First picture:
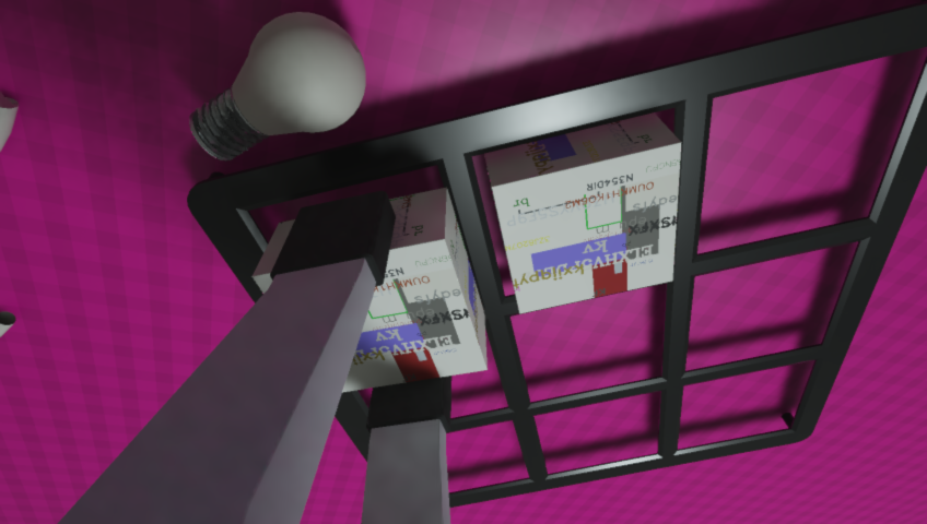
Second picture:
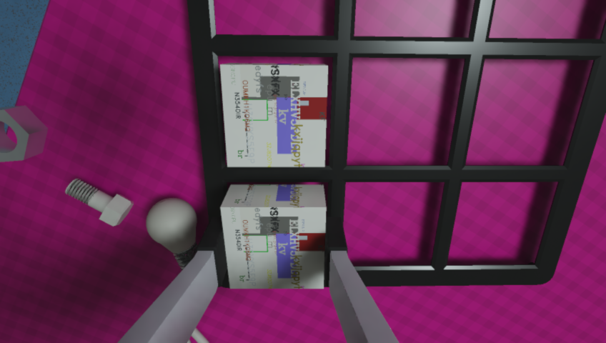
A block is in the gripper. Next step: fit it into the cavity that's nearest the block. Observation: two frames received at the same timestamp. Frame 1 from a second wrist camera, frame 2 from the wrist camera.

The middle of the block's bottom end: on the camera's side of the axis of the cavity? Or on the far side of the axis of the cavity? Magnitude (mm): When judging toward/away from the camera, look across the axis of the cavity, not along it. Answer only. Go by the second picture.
5.1 mm to the camera's side

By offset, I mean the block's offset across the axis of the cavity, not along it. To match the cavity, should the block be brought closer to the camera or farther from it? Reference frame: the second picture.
Farther

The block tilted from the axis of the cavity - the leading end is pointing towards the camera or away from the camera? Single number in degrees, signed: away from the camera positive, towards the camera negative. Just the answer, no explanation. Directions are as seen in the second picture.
-4.3

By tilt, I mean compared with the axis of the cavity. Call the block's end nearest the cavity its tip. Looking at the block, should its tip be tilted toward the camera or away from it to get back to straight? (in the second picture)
away

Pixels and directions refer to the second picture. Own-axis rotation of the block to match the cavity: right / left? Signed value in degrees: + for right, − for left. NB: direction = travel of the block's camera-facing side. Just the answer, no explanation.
+0.7

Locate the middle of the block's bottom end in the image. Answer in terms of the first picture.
(389, 270)

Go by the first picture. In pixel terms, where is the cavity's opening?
(373, 263)

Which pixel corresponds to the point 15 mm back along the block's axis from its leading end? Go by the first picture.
(383, 305)

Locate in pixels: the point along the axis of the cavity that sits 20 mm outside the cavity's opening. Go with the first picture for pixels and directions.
(369, 310)

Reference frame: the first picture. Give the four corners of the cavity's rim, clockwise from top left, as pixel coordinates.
(246, 212), (437, 166), (478, 305), (324, 339)

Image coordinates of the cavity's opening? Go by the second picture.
(278, 227)

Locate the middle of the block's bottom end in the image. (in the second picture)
(278, 223)

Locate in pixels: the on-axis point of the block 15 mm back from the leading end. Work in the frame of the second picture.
(276, 240)

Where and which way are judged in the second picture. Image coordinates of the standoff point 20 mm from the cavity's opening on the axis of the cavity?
(276, 247)

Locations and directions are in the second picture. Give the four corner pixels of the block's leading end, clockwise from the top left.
(230, 184), (323, 184), (321, 259), (238, 259)

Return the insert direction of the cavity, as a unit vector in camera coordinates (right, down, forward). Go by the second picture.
[-0.03, -0.33, 0.94]

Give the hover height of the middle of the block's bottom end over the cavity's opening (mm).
4.8

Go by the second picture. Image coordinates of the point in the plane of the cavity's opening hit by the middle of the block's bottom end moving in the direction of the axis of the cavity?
(278, 219)

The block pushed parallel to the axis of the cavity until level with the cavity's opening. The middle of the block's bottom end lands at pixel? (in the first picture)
(390, 260)

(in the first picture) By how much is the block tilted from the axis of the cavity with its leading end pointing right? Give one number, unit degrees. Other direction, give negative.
+4.4
